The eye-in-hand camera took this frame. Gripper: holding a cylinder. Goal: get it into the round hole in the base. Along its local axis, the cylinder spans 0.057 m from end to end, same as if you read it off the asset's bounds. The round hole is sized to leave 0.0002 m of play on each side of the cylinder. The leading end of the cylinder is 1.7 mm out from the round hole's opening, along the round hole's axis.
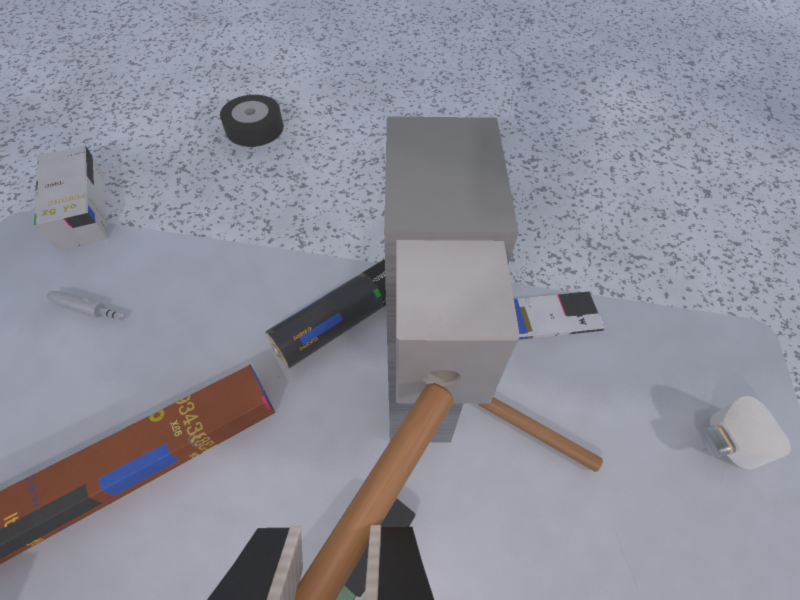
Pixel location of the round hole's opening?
(441, 378)

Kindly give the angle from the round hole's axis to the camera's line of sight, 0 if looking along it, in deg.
65

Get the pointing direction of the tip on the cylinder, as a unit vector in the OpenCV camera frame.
[0.53, -0.72, 0.44]

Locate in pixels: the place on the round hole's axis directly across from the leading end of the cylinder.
(442, 385)

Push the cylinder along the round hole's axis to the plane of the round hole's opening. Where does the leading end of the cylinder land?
(441, 383)

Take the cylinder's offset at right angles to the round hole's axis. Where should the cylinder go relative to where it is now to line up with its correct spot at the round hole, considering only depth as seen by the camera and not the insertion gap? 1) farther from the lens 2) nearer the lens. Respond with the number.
2

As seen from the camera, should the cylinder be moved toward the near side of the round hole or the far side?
near

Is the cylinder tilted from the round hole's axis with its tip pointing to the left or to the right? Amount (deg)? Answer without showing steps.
33° right

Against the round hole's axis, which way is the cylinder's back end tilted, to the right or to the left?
Left
